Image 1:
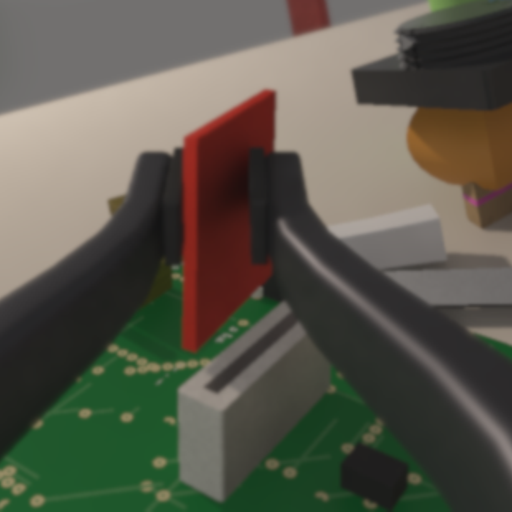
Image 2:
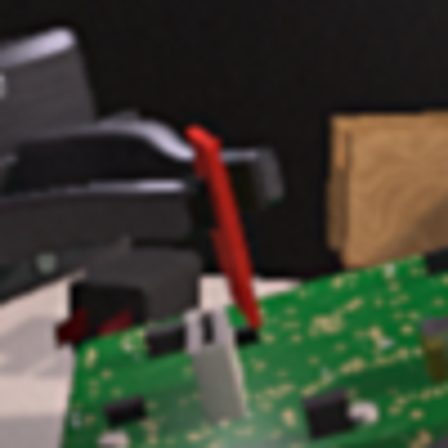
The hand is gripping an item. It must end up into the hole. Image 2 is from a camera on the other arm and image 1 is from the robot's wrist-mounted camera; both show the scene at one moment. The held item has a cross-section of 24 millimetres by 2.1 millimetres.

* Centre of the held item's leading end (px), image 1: (230, 310)
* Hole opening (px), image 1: (260, 346)
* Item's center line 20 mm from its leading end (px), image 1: (232, 188)
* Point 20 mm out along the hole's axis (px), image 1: (261, 219)
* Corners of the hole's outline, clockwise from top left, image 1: (202, 387), (297, 305), (311, 310), (217, 394)
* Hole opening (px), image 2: (207, 327)
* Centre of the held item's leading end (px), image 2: (246, 312)
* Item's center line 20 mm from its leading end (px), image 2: (218, 204)
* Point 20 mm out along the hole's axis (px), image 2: (181, 220)
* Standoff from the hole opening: 1.6 mm
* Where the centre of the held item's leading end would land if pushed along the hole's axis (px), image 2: (248, 321)
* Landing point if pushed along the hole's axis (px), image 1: (230, 319)
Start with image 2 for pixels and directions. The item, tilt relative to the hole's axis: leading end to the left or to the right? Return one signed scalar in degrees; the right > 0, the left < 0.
1
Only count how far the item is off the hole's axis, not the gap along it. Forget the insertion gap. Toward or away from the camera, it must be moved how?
Away from the camera
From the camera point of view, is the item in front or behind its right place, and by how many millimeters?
In front, 3.3 mm
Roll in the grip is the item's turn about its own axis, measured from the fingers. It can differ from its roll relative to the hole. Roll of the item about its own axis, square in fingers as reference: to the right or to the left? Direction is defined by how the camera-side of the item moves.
Left
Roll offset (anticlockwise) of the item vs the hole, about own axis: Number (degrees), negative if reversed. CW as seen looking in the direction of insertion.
7
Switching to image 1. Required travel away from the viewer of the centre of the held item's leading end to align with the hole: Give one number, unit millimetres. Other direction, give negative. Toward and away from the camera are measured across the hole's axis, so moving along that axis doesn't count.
-7.0
